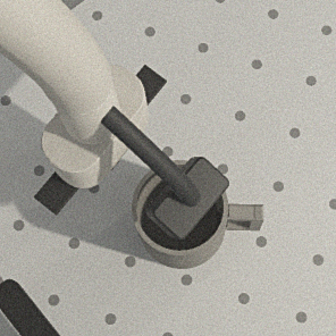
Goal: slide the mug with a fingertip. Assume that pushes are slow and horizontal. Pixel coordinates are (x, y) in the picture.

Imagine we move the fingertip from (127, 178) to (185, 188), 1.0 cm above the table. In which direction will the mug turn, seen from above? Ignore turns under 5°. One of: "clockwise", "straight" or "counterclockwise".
clockwise

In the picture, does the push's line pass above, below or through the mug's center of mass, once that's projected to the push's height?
Above it

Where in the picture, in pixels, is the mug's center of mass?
(189, 218)

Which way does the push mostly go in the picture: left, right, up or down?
right
